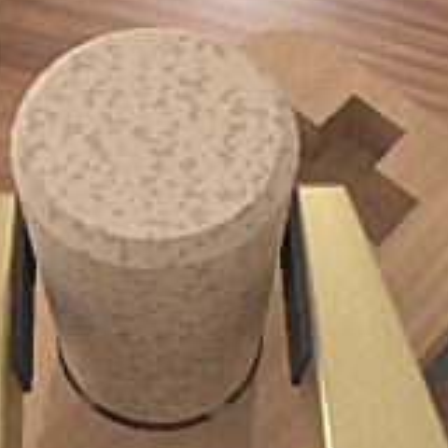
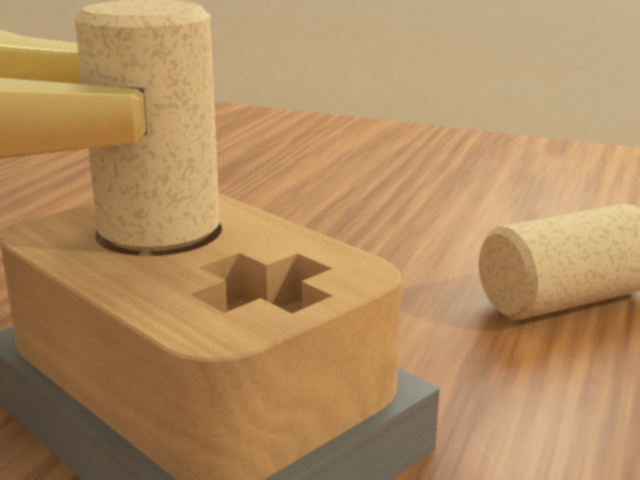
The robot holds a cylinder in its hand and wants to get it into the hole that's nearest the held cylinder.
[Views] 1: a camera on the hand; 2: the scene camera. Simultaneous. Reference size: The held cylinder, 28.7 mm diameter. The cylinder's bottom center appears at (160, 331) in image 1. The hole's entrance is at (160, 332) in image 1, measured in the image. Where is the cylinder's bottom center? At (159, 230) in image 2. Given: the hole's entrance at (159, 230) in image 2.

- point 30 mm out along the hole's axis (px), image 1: (157, 233)
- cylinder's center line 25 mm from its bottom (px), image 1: (157, 252)
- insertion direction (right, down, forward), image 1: [0.02, 0.49, 0.87]
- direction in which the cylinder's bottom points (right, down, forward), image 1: [0.02, 0.49, 0.87]
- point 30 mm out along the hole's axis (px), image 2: (150, 107)
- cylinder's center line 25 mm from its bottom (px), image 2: (151, 128)
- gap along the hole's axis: 0 mm
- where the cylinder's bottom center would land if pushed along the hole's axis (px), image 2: (159, 230)
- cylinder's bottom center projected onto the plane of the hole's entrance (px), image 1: (160, 332)
